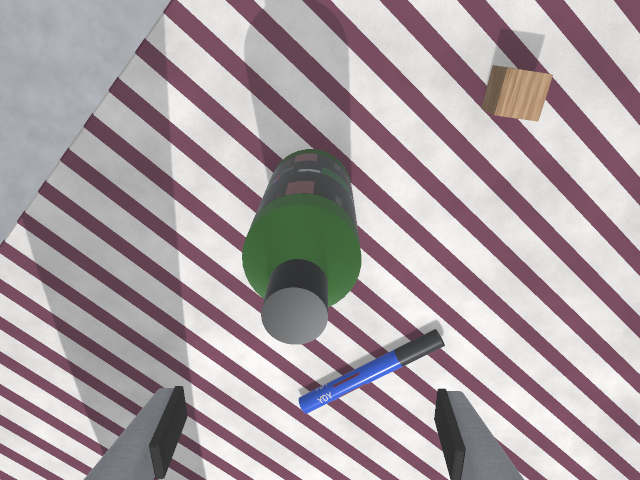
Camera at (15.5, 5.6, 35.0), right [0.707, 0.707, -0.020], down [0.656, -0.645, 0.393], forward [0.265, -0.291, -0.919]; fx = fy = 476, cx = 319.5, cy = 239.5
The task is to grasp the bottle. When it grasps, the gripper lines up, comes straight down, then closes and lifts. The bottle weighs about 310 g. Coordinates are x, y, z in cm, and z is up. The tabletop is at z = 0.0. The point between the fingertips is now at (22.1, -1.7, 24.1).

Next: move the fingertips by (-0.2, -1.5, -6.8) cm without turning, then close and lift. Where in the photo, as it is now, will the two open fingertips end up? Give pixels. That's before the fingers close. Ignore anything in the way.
(204, 307) and (373, 308)

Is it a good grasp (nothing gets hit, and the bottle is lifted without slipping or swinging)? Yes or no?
Yes

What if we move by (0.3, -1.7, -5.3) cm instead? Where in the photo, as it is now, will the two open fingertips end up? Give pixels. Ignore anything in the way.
(203, 336) and (382, 338)

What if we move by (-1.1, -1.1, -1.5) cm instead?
(149, 368) and (375, 370)

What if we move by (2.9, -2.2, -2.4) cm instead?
(227, 432) and (426, 435)
